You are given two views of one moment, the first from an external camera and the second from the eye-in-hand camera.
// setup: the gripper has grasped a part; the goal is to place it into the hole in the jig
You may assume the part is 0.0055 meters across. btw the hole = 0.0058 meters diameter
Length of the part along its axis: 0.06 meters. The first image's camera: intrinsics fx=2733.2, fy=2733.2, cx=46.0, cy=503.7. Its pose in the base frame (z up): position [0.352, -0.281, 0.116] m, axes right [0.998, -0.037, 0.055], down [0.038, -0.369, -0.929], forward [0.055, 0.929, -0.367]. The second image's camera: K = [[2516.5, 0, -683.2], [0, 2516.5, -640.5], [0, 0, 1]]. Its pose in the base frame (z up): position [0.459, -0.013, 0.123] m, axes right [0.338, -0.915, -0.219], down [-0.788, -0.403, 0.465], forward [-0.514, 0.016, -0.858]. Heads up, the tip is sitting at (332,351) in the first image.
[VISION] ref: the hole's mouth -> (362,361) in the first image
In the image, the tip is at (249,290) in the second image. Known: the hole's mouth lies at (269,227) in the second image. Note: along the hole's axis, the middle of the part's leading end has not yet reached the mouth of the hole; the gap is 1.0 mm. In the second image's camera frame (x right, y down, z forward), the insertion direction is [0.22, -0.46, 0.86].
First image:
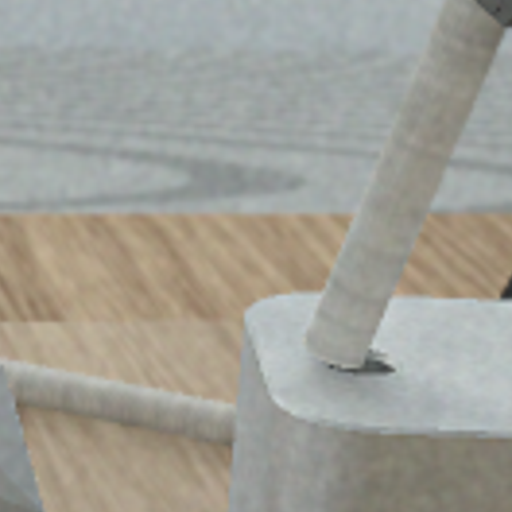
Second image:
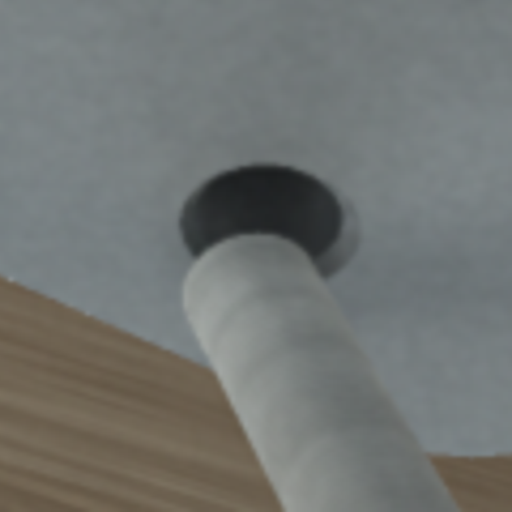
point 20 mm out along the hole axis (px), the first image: (385,131)
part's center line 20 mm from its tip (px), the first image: (421,141)
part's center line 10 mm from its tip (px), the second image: (346,465)
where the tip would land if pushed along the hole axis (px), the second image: (247,272)
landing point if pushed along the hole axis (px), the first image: (331,362)
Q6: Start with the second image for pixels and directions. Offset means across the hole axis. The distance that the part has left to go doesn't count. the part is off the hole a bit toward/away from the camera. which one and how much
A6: away, 2.5 mm
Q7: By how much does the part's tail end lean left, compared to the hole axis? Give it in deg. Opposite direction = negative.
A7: -15
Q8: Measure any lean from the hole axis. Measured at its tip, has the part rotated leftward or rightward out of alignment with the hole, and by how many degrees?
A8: Leftward, 15°
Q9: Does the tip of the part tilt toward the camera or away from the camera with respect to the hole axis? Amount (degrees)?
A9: 7° away
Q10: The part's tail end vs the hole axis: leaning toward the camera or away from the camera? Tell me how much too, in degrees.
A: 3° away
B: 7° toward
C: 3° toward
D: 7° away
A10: B
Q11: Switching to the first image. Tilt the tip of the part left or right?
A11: Right
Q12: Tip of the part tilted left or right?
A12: Left
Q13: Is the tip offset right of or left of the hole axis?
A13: left
